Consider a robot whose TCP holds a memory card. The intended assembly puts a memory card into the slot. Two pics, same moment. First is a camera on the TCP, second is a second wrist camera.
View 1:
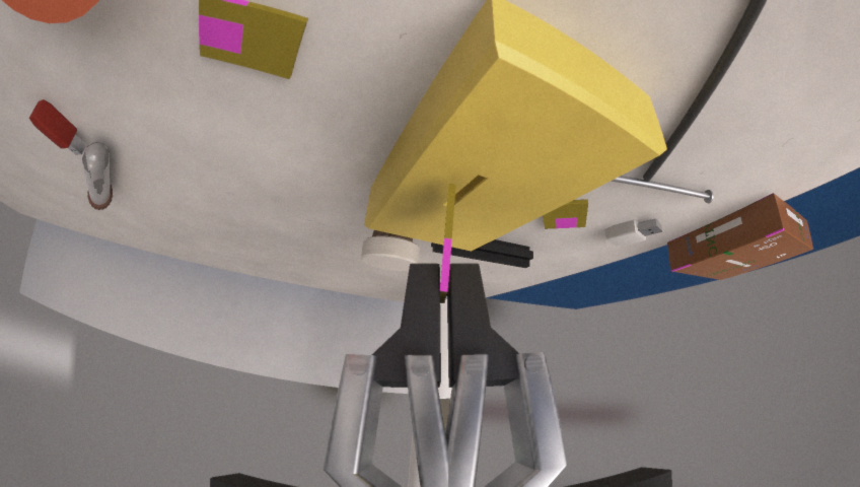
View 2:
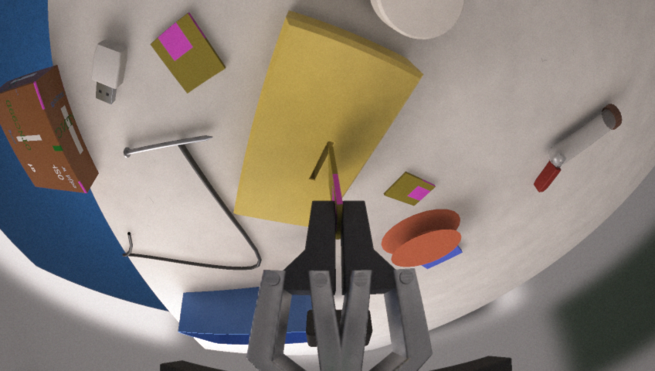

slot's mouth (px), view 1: (463, 192)
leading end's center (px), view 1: (450, 200)
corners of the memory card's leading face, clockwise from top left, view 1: (448, 183), (455, 183), (451, 215), (446, 214)
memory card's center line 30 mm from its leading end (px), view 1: (443, 291)
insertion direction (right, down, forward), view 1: [0.09, -0.95, 0.31]
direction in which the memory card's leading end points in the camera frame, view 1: [0.09, -0.95, 0.30]
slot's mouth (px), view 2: (321, 162)
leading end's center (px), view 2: (330, 166)
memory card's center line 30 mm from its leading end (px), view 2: (338, 219)
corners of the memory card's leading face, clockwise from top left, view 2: (328, 146), (333, 145), (332, 184), (328, 184)
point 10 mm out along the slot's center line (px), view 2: (322, 176)
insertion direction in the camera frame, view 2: [-0.09, -0.73, 0.67]
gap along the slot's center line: 3.5 mm
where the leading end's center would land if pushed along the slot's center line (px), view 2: (329, 161)
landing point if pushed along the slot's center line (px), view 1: (451, 191)

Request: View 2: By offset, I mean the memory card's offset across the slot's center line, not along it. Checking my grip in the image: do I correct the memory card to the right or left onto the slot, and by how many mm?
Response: Left, 4.1 mm

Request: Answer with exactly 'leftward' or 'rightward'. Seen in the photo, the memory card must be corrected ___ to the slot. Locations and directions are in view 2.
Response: leftward

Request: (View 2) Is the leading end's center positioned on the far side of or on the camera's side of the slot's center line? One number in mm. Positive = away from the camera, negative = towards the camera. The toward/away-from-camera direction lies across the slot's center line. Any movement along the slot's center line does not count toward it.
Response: +0.4

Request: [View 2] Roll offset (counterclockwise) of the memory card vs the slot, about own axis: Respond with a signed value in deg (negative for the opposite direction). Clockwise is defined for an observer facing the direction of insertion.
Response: +23

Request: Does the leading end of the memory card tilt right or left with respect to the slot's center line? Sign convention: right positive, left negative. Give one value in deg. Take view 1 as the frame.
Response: 0
